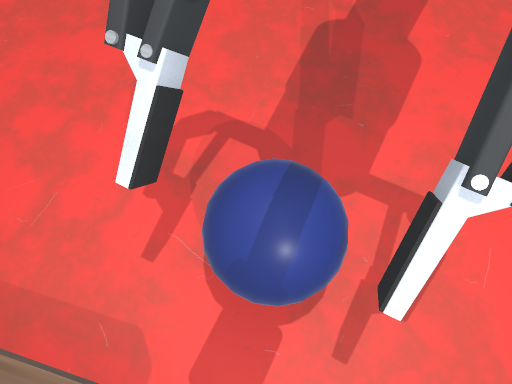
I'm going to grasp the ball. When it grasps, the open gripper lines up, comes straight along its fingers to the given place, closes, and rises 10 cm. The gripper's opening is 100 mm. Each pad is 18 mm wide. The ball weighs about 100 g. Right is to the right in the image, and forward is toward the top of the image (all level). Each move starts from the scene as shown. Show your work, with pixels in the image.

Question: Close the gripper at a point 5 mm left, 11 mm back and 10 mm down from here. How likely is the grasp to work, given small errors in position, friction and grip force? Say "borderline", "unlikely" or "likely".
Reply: Open fingertips: (134, 220) and (358, 333)
Their height above the table: 56 mm
Way in: clear.
The fingers overlap it by 31 mm from their tips.
They meet a corner or a slope.
That's too steep for friction to hold.
Answer: unlikely

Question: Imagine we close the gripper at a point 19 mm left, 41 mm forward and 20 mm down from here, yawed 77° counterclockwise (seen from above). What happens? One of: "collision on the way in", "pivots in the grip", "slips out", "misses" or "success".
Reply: Open fingertips: (136, 246) and (278, 106)
Their height above the table: 46 mm
Way in: clear.
Between the pads: nothing. They close 5 mm short of it.
Answer: misses

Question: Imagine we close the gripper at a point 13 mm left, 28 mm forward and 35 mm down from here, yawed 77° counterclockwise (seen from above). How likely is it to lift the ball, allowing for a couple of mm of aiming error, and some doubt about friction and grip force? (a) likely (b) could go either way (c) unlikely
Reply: Open fingertips: (154, 284) and (287, 144)
Their height above the table: 31 mm
Way in: clear.
The fingers overlap it by 14 mm from their tips.
They meet a corner or a slope.
That's too steep for friction to hold.
Answer: c

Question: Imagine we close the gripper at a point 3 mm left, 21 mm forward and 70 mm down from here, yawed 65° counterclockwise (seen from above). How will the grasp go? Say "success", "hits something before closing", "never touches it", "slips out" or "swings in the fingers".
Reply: Open fingertips: (176, 297) and (311, 194)
Their height above the table: -4 mm
Way in: a finger hits the table at (145, 278).
Answer: hits something before closing
